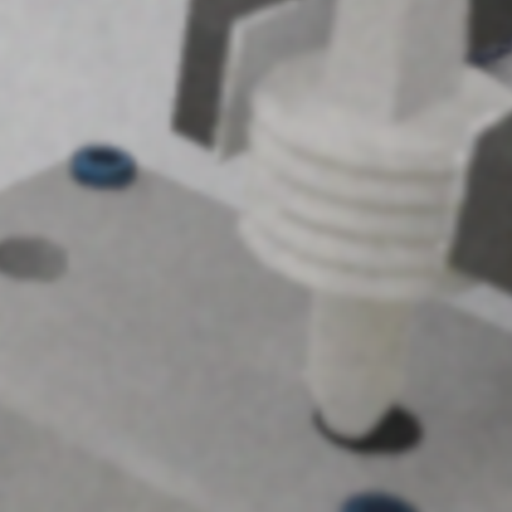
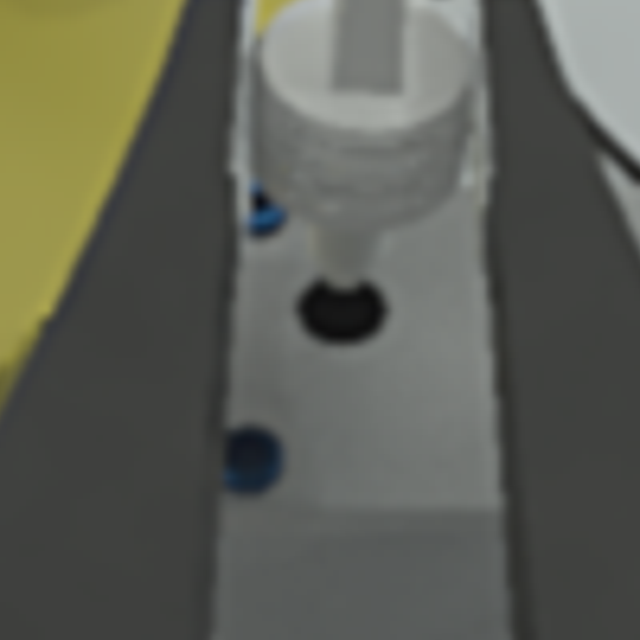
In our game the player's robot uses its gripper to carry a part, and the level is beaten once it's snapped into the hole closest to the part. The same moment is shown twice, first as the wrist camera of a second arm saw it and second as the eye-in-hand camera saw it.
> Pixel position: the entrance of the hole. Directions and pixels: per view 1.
(368, 424)
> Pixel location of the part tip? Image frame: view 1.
(348, 424)
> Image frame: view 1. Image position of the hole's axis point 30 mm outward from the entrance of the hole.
(433, 68)
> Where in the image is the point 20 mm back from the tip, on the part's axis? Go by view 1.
(379, 185)
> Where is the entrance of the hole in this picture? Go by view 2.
(342, 309)
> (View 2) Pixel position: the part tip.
(343, 275)
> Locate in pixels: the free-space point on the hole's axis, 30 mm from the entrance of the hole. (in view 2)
(349, 62)
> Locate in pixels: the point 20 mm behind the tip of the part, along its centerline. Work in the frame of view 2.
(359, 116)
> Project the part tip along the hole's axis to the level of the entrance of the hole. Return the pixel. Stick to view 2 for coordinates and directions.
(343, 284)
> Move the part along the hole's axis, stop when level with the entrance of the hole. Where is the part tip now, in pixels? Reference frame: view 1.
(345, 438)
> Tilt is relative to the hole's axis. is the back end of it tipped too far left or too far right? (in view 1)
left
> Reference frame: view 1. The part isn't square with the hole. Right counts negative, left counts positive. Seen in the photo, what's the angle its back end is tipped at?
2°
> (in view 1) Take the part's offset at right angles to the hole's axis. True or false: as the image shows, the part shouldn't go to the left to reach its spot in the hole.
True
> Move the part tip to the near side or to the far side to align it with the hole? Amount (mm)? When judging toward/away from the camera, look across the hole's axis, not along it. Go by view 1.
far side, 2.5 mm
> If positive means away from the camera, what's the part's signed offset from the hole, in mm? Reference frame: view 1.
-2.5 mm
